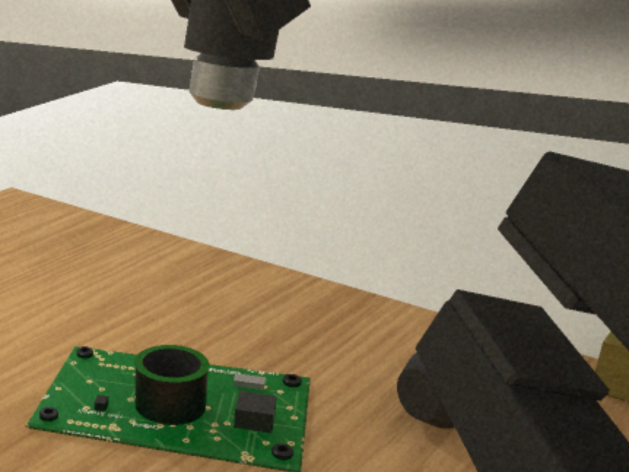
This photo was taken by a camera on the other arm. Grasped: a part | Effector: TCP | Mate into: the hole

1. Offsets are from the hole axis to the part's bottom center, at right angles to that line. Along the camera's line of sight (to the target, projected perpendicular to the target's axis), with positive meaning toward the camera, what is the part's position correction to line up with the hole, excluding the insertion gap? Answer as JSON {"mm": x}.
{"mm": 7.4}
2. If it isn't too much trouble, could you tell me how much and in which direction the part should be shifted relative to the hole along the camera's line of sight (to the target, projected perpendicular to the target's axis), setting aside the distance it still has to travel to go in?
7.4 mm toward the camera
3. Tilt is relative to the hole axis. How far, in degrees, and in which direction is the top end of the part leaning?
7° to the right
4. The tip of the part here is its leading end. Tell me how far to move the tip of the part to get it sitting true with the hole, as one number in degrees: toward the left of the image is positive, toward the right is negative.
-7°
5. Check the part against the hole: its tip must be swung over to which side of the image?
Right
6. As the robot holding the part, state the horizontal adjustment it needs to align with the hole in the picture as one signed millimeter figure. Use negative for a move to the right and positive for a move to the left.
+10.2 mm
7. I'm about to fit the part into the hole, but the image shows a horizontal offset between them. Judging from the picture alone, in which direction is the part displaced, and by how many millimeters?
Right, 10.2 mm.
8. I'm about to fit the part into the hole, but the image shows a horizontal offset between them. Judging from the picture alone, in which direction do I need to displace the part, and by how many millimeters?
Left, 10.2 mm.
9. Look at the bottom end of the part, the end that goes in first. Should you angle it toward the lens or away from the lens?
away
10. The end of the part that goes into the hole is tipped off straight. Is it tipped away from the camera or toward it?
toward
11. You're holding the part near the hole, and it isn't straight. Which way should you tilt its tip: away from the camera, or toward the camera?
away
